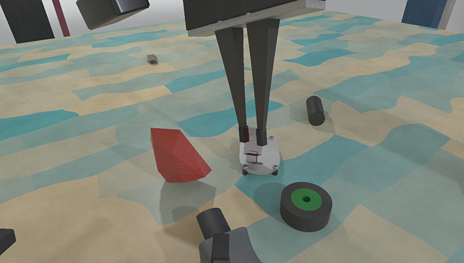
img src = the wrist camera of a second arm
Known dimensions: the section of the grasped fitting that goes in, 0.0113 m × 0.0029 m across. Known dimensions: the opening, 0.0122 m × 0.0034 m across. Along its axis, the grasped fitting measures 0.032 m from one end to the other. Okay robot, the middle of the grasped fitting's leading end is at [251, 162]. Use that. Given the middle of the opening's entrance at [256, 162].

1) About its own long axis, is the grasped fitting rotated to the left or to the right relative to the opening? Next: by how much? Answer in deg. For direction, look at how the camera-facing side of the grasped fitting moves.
Unclear from this view: probably between 41.0° left and 10.0° left. A closer look or another angle would help.
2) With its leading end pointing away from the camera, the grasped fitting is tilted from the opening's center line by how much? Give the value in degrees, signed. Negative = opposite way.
-28.4
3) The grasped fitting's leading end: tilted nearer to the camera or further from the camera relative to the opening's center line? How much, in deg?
Nearer, 28.4°
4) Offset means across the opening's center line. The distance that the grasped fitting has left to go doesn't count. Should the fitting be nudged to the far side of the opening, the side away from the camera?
Yes
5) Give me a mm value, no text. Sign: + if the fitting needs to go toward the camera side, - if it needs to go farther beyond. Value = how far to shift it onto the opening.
-2.9
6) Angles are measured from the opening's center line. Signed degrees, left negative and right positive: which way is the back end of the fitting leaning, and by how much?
+2.7°
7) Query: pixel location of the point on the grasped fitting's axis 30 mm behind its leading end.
[254, 130]
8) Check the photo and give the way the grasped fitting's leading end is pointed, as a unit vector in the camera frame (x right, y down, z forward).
[-0.07, 0.99, 0.08]
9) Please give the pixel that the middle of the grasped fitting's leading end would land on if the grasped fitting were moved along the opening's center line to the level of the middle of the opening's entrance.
[251, 164]
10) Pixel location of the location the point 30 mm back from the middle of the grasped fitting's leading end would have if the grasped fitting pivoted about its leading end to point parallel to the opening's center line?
[252, 135]
